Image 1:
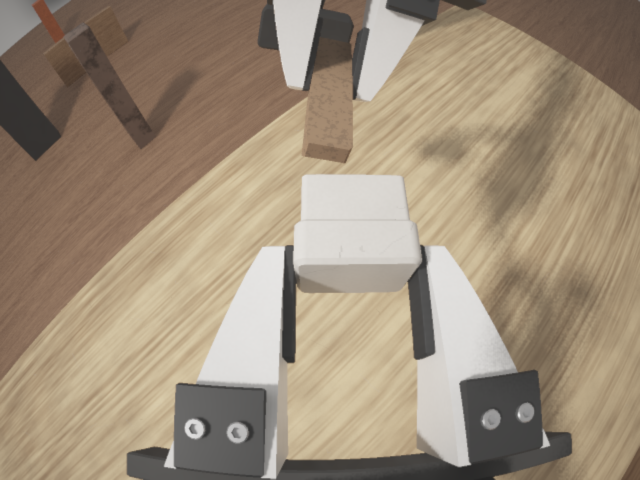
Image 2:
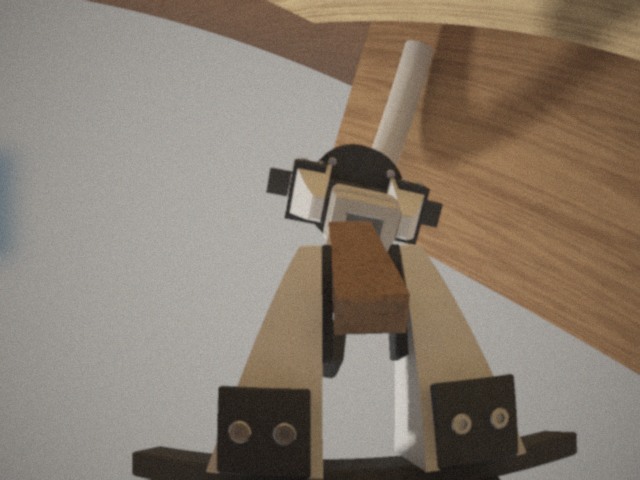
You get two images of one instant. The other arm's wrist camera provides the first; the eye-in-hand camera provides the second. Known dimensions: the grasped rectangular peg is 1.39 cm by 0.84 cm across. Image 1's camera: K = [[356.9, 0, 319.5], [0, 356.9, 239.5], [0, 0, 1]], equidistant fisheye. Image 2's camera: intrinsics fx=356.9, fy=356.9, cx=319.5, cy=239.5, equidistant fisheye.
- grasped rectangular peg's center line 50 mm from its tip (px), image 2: (368, 300)
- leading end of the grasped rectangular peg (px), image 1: (326, 153)
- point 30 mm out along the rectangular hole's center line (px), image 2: (369, 253)
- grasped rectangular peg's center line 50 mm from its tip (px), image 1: (331, 56)
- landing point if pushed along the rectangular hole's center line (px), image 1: (327, 197)

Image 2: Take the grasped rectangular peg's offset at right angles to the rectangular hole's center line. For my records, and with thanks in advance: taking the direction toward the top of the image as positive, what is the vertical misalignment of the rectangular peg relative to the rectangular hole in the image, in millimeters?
+2 mm
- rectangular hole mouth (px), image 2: (363, 228)
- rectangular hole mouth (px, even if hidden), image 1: (350, 195)

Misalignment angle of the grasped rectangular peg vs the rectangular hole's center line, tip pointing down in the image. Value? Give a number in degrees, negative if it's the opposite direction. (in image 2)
0
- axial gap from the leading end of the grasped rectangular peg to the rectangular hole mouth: 16 mm
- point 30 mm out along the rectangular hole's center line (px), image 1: (345, 116)
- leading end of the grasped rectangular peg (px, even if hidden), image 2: (349, 233)
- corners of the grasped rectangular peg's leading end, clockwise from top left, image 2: (331, 223), (367, 223), (366, 242), (331, 242)

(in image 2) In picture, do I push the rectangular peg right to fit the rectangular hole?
Yes

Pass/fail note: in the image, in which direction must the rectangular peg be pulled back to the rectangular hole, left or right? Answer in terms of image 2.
Right

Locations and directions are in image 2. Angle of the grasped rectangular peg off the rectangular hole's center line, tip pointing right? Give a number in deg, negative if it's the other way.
-3

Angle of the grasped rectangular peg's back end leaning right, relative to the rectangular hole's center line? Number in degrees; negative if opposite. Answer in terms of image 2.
3

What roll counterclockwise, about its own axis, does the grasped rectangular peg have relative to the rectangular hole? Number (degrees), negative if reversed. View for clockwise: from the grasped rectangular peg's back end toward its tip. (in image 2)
11

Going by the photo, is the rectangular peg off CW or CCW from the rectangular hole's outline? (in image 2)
It's off 11° CCW.
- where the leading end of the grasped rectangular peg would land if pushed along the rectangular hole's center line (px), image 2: (348, 222)

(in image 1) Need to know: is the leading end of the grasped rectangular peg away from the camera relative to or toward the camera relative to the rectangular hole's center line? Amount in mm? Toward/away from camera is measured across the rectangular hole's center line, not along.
away, 1 mm
